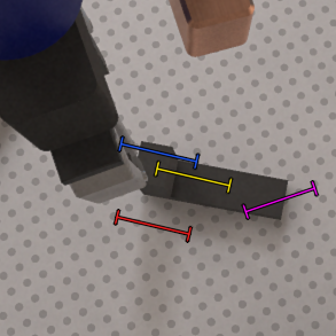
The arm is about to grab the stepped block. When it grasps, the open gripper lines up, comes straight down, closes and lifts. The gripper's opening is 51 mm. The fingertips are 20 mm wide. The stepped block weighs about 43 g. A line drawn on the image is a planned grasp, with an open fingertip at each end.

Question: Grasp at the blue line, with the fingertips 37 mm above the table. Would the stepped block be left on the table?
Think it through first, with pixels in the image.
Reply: Open fingertips: [121, 144] and [196, 161]
Way in: clear.
The fingers overlap it by 8 mm from their tips.
Width at the pads: 20 mm
Once gripped, the pads press on it head-on.
Weight: about 43 g
Center of mass: [192, 180], 24 mm horizontally from the middle of where it's gripped
The pads can hold that.
Answer: No.
